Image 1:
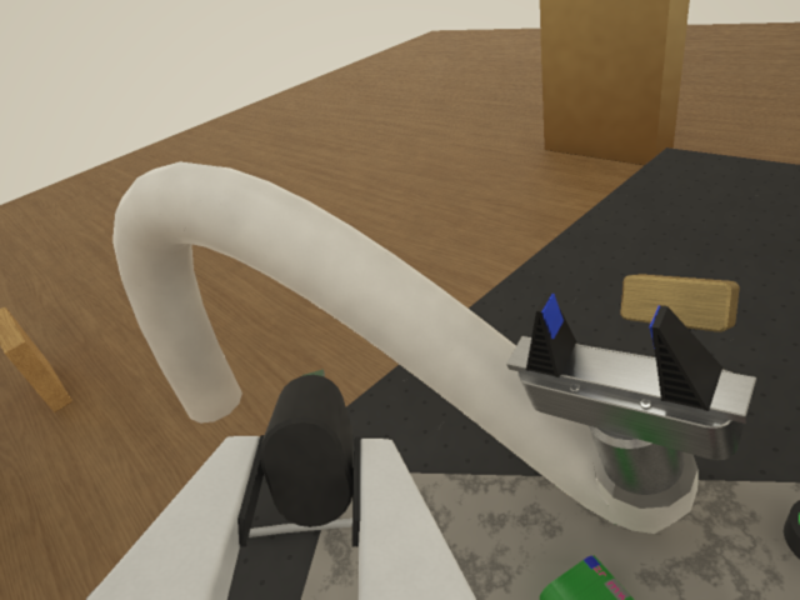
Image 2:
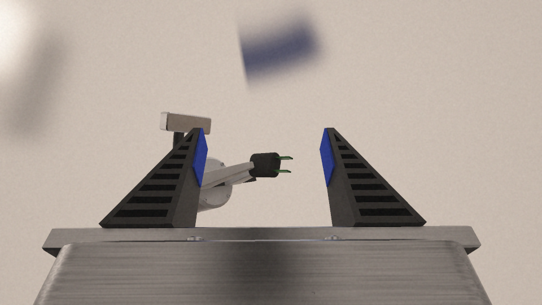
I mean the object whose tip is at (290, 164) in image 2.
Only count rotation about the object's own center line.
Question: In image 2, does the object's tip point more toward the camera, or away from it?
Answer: toward

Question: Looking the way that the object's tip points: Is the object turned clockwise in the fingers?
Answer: no
